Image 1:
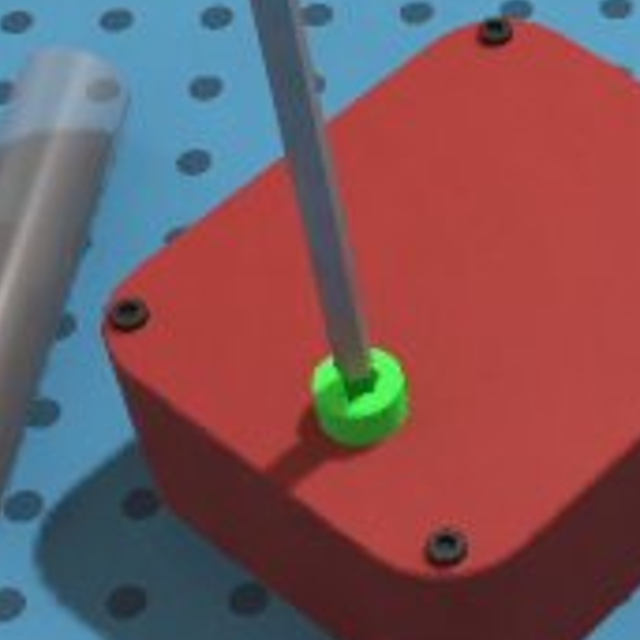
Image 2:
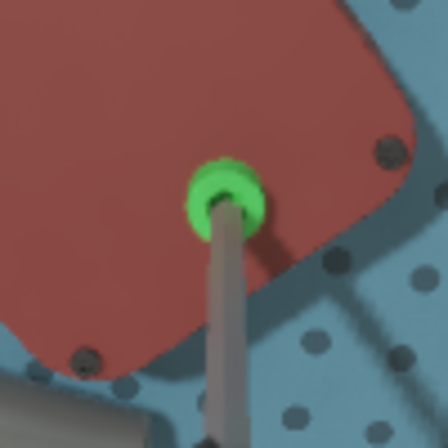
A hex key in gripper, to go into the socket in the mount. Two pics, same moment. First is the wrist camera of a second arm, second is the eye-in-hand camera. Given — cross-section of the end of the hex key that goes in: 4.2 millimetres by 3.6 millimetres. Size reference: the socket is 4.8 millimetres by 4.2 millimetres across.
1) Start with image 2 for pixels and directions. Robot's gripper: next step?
It's lined up and straight, so slide it straight in.
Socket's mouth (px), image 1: (356, 379)
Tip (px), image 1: (354, 367)
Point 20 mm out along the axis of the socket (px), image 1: (328, 252)
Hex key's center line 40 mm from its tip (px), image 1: (294, 91)
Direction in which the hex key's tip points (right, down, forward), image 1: [0.02, 0.60, 0.80]
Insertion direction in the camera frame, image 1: [0.01, 0.60, 0.80]
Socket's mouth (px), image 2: (225, 209)
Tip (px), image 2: (227, 214)
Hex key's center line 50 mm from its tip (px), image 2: (227, 425)
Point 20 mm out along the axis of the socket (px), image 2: (224, 273)
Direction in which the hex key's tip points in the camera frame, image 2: [0.02, -0.50, 0.87]
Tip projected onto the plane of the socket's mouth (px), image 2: (227, 208)
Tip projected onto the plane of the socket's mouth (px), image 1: (357, 380)
